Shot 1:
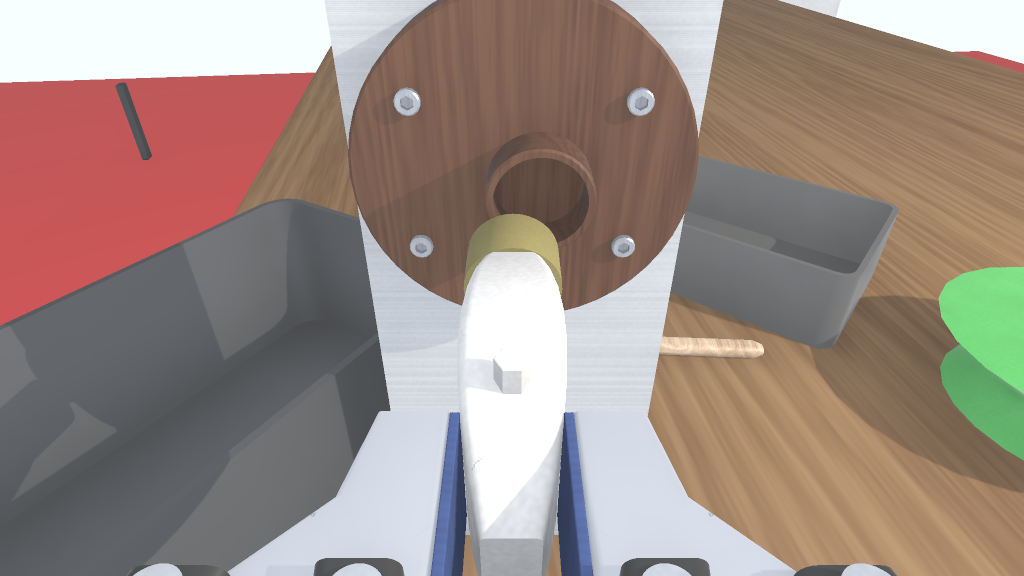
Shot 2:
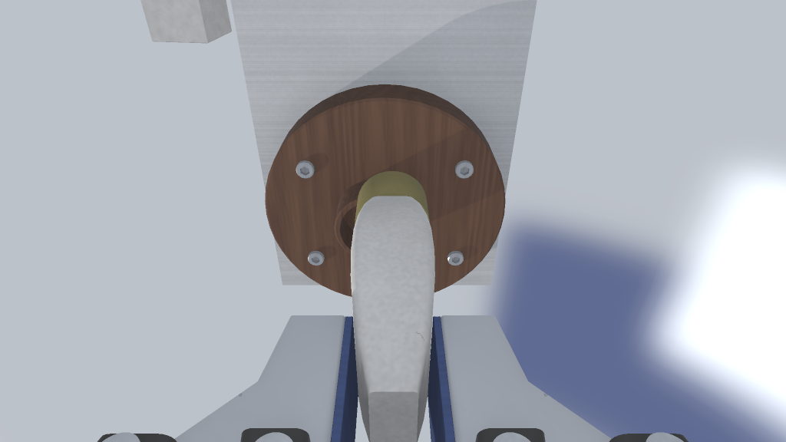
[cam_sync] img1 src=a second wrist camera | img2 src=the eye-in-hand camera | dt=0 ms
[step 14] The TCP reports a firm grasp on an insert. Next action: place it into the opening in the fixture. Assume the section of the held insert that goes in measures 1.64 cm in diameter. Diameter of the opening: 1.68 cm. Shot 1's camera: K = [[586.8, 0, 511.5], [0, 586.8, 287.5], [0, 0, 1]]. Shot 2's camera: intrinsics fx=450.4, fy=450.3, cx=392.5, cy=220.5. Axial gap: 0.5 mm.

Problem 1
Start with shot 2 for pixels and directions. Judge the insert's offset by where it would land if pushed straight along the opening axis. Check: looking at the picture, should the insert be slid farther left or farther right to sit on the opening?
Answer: Farther left
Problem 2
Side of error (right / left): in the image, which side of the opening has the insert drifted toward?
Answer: Right
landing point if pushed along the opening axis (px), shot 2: (392,199)
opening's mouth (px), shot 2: (373,230)
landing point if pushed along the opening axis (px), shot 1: (513,249)
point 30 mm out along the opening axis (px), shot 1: (549,304)
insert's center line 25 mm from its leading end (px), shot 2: (392,263)
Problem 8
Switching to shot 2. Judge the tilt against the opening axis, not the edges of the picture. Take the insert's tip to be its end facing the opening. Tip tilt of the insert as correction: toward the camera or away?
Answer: As correction, the tip should be tilted 3° toward the camera.
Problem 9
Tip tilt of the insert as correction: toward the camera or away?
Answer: As correction, the tip should be tilted 3° toward the camera.
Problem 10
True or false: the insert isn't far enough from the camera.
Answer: True
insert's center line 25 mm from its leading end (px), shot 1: (512,343)
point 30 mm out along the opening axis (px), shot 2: (367,318)
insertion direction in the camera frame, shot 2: [0.00, -0.56, 0.83]
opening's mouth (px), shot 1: (540,203)
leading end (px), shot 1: (513,251)
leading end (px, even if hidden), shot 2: (392,200)
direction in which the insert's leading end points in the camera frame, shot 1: [0.00, -0.60, 0.80]
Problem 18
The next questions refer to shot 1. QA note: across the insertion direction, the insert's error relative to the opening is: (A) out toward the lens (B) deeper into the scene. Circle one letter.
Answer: B
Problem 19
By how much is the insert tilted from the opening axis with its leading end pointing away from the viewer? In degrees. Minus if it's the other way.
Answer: -3
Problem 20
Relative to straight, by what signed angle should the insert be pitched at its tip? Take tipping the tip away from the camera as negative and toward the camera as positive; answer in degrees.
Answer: -3°
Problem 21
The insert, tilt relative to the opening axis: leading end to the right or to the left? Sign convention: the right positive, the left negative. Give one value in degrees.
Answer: 0
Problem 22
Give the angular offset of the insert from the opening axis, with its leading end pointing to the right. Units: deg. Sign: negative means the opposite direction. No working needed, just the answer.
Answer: 0
